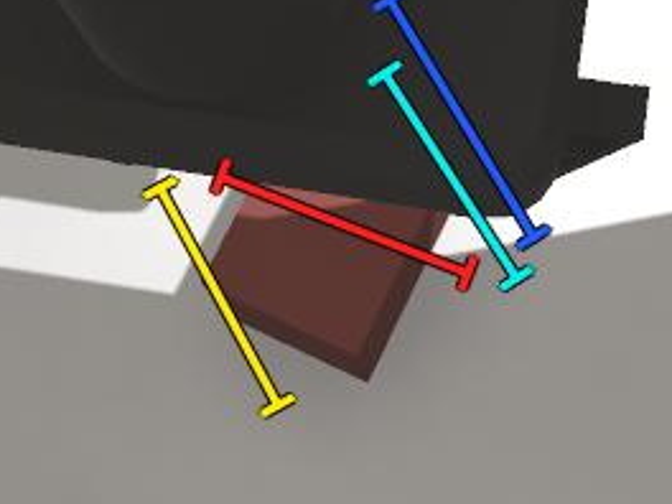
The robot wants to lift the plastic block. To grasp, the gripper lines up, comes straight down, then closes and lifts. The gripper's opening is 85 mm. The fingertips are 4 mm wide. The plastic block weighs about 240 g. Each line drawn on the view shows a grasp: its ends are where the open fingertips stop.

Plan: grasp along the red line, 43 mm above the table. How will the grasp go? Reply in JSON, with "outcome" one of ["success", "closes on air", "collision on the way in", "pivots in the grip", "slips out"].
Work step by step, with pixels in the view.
Open fingertips: (220, 176) and (467, 273)
Way in: clear.
The fingers overlap it by 25 mm from their tips.
Width at the pads: 50 mm
Once gripped, the pads press on it head-on.
Weight: about 240 g
Center of mass: (344, 231), 0 mm horizontally from the middle of where it's gripped
The pads can hold that.
Answer: {"outcome": "success"}
